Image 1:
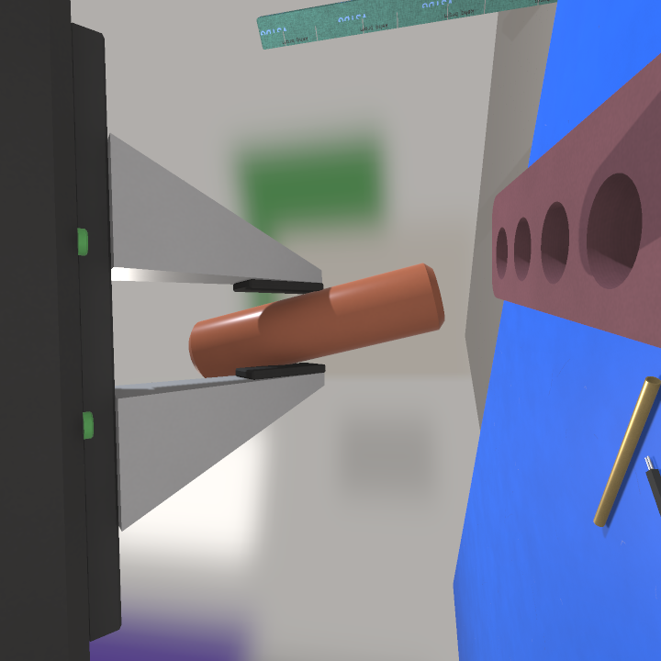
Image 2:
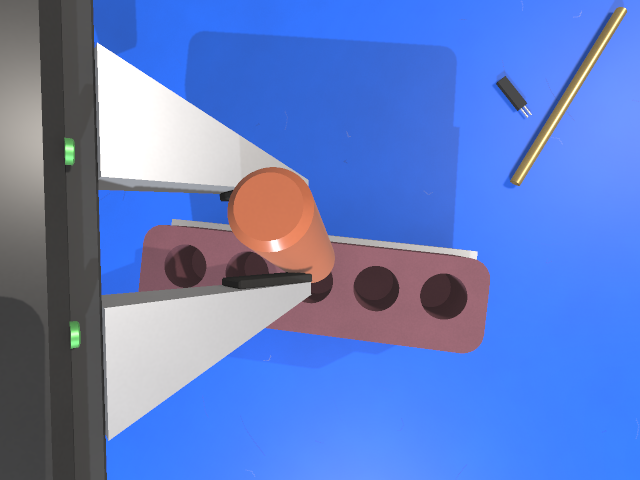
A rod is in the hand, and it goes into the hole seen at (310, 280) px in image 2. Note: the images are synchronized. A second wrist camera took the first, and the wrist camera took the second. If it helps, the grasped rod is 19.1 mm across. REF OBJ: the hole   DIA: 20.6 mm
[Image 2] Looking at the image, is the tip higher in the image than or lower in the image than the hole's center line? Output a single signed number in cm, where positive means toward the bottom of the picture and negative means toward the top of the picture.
-1.17

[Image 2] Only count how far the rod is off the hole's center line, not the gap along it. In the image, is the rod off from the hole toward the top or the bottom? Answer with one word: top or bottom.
top
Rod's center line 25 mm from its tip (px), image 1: (351, 316)
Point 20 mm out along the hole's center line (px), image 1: (471, 248)
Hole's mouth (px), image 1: (553, 243)
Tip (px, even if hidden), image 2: (310, 258)

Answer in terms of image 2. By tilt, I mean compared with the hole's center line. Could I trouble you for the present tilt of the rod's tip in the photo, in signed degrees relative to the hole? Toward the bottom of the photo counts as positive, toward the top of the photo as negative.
+12°
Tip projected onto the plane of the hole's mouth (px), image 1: (550, 290)
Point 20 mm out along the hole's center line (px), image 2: (305, 286)
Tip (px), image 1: (438, 294)
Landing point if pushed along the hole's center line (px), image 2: (317, 255)

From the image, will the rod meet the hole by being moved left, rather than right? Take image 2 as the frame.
Yes

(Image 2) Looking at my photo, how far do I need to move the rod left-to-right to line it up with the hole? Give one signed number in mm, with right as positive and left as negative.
-3.3 mm

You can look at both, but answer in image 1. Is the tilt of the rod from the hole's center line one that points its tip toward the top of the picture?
Yes

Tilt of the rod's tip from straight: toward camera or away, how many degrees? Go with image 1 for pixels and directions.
Away, 2°

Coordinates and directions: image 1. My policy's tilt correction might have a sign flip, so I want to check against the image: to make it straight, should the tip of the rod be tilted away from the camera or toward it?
The tip should be tilted toward the camera.
